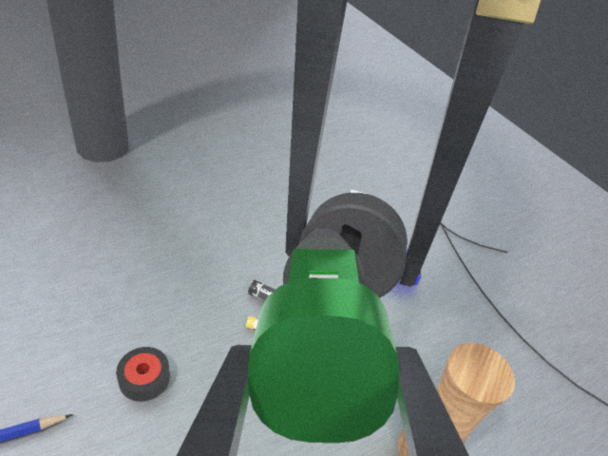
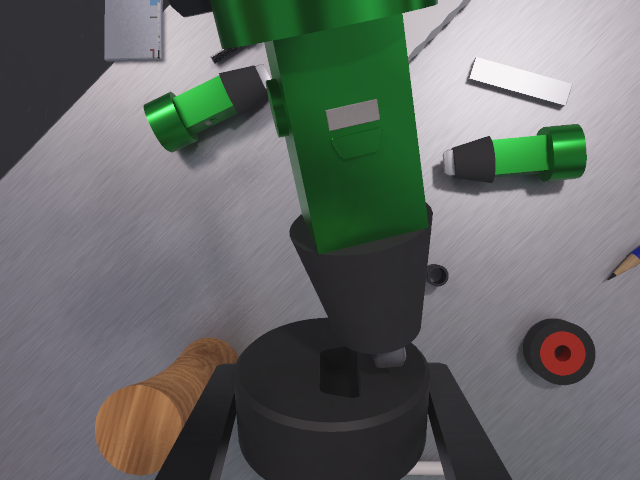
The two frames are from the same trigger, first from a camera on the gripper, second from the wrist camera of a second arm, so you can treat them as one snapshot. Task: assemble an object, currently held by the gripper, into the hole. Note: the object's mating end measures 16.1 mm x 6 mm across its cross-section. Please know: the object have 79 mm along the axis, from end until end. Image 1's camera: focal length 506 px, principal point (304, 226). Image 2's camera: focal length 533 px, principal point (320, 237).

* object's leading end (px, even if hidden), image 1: (323, 247)
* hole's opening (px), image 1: (347, 248)
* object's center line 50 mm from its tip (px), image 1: (323, 316)
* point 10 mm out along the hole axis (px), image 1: (343, 259)
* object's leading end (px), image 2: (381, 349)
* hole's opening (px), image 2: (339, 370)
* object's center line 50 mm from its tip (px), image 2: (337, 94)
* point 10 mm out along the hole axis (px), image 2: (339, 326)
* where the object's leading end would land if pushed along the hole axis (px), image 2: (381, 370)
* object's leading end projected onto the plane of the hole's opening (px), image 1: (326, 242)
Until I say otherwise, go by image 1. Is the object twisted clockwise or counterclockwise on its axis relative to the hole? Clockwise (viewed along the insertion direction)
counterclockwise
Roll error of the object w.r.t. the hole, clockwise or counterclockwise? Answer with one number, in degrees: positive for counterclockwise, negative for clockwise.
10
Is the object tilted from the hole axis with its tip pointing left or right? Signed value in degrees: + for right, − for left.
-9
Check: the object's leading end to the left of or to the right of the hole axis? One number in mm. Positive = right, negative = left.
-8.3
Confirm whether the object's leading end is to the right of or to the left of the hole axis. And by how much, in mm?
left, 8.3 mm
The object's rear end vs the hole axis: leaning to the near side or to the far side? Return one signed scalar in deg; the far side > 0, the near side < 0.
-5
